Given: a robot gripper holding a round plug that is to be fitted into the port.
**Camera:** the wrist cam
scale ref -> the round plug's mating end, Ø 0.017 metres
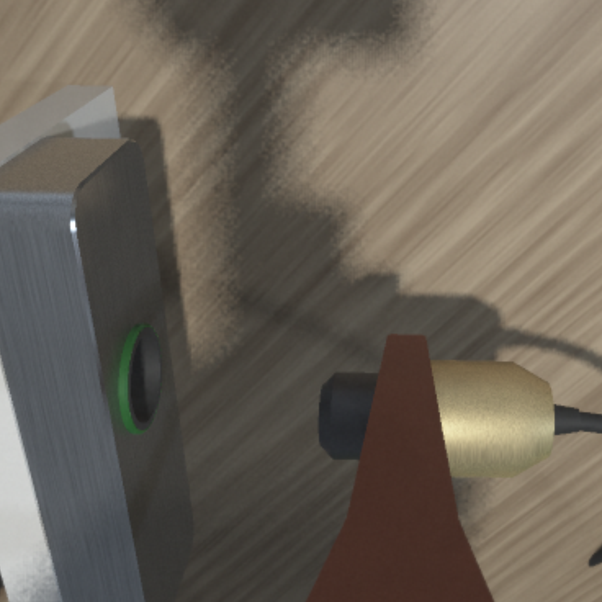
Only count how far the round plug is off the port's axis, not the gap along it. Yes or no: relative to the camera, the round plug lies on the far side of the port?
Yes
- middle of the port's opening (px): (146, 378)
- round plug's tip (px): (321, 415)
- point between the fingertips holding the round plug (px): (405, 401)
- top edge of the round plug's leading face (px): (322, 384)
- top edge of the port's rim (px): (148, 333)
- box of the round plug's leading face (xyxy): [318, 384, 325, 445]
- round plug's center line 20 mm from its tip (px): (423, 417)
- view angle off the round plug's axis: 84°
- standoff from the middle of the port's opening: 0.034 m
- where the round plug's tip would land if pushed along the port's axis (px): (149, 411)
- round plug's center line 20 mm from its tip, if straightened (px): (423, 417)
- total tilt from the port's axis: 0°
